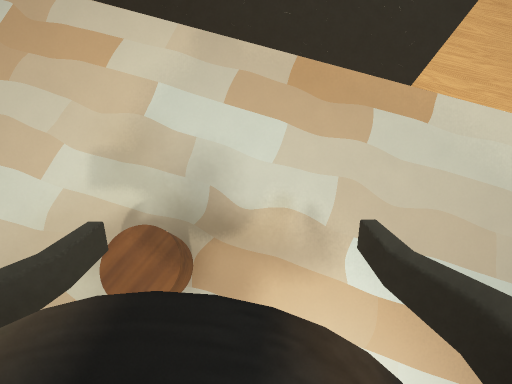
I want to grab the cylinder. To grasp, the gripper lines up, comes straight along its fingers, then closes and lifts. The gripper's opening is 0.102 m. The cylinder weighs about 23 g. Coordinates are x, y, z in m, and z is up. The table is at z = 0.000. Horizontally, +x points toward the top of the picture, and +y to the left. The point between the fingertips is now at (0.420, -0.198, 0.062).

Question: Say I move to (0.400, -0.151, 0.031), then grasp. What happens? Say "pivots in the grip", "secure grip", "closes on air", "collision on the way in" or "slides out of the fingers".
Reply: slides out of the fingers

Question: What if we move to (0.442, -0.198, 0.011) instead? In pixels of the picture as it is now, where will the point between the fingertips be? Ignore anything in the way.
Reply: (240, 211)

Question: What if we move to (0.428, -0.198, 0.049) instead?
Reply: (235, 222)

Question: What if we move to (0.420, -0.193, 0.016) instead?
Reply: (230, 248)

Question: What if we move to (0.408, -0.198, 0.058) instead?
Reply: (232, 267)

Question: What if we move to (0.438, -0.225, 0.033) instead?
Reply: (290, 208)

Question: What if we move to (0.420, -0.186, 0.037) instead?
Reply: (210, 243)

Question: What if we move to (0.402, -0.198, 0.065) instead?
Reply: (230, 283)

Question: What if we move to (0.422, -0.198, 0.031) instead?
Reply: (237, 240)
